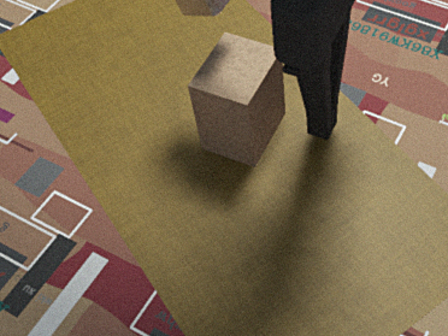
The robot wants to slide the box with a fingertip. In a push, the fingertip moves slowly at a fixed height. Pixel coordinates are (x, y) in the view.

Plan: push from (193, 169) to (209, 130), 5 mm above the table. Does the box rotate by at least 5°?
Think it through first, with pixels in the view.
In the view, it goes mostly up.
The center of mass is at (240, 100). Projected to the push's height, it's at (244, 127).
The push's line passes left of the center of mass.
Pushing up, left of the center of mass, turns it clockwise.
Answer: Yes
